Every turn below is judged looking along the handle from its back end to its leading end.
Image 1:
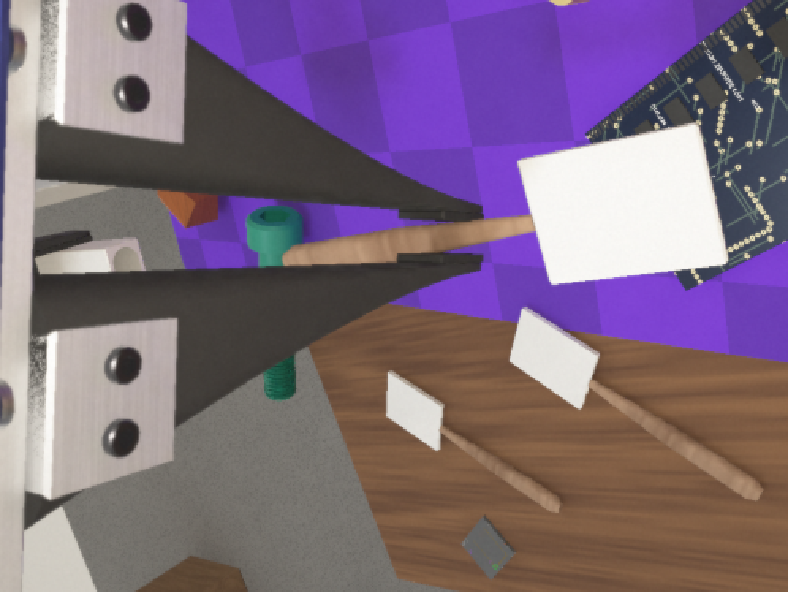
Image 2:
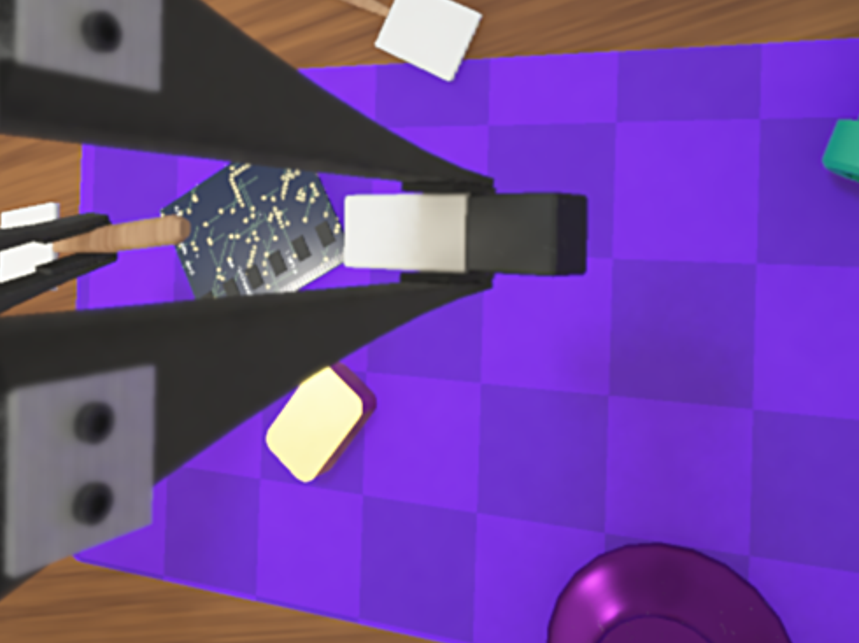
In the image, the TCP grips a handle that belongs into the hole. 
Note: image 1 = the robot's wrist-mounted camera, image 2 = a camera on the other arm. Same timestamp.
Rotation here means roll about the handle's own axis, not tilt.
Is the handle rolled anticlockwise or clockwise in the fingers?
Anticlockwise
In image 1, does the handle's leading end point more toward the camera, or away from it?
Away
